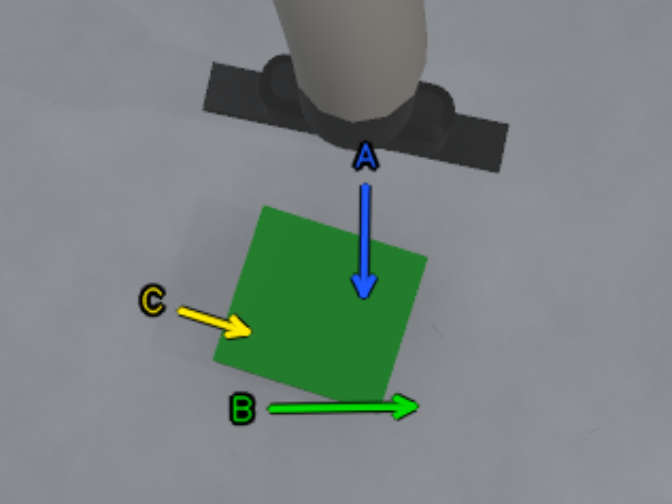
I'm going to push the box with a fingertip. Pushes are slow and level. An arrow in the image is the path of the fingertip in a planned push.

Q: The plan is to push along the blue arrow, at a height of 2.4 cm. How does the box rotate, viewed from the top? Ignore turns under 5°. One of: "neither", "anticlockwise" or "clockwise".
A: clockwise
